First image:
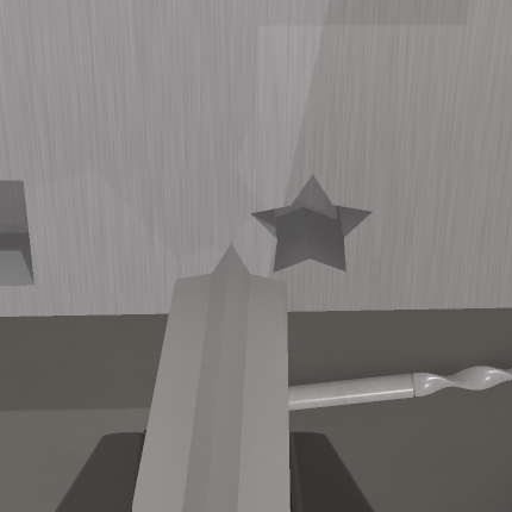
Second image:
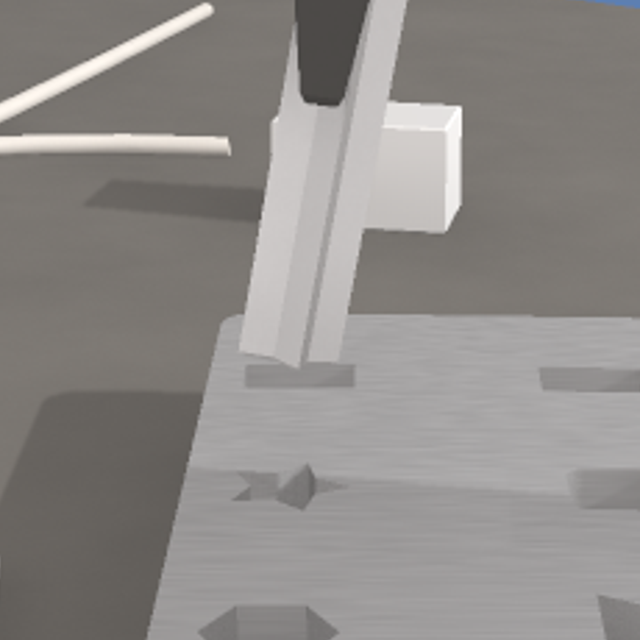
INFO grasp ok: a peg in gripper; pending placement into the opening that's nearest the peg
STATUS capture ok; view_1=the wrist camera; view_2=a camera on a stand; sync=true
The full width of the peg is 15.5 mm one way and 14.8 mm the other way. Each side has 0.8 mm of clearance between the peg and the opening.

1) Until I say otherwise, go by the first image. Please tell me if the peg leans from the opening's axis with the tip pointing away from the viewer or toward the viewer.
away
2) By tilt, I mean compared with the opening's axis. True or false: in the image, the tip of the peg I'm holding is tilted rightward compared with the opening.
True
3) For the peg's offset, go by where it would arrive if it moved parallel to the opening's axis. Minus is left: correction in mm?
12 mm
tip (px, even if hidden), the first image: (231, 295)
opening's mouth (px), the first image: (310, 229)
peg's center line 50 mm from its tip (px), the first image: (214, 493)
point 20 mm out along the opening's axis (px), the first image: (321, 306)
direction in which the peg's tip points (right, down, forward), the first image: [0.03, -0.36, 0.93]
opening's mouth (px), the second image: (286, 486)
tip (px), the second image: (283, 355)
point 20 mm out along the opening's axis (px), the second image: (282, 358)
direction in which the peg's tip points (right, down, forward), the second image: [-0.22, 0.89, 0.40]
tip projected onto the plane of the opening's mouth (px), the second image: (286, 455)
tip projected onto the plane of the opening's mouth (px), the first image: (228, 234)
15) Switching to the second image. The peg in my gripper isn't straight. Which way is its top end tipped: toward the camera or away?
Away from the camera.
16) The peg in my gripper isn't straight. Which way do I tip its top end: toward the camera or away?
Toward the camera.
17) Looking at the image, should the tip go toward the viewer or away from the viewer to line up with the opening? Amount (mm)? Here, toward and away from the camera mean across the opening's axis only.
toward, 12 mm
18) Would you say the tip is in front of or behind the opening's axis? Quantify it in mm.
behind, 12 mm
